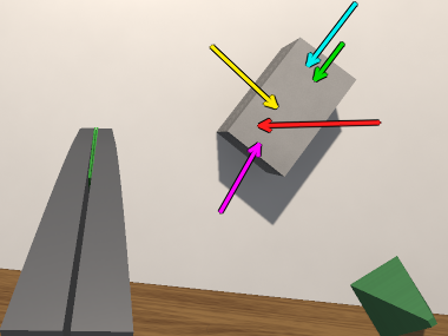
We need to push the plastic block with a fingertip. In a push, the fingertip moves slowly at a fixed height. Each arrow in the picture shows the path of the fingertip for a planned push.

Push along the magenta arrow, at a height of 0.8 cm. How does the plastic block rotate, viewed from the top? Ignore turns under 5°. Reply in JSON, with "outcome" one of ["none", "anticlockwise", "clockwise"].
{"outcome": "none"}
